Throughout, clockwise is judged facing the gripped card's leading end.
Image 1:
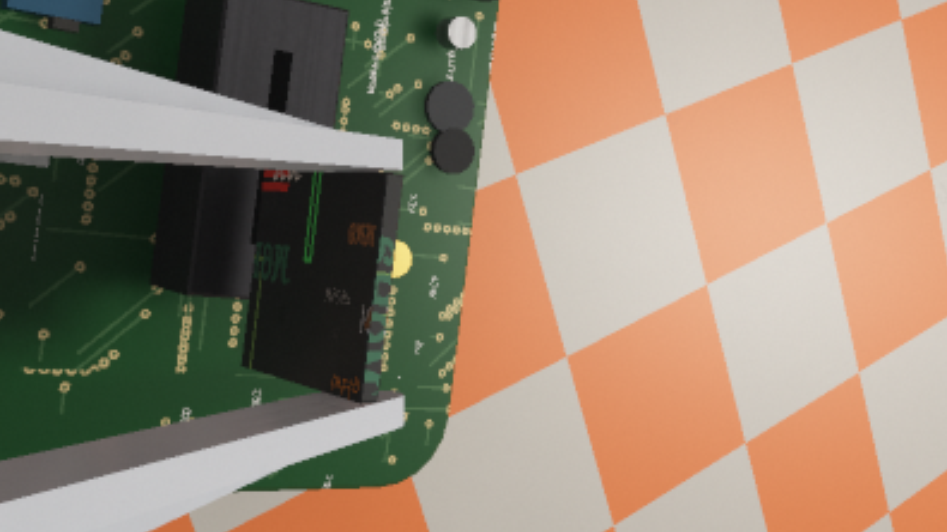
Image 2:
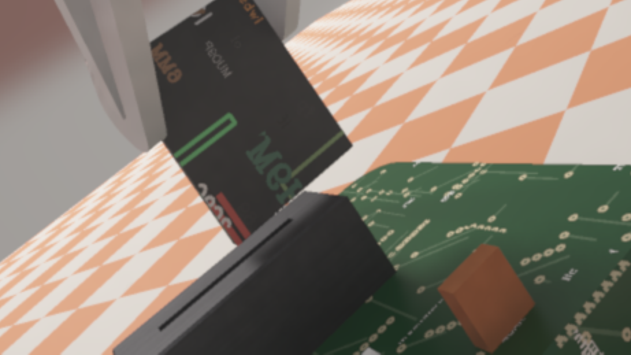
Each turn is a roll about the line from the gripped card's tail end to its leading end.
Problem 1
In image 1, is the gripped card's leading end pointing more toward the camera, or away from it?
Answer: away
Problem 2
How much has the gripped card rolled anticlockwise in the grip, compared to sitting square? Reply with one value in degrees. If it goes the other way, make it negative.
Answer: 6.3
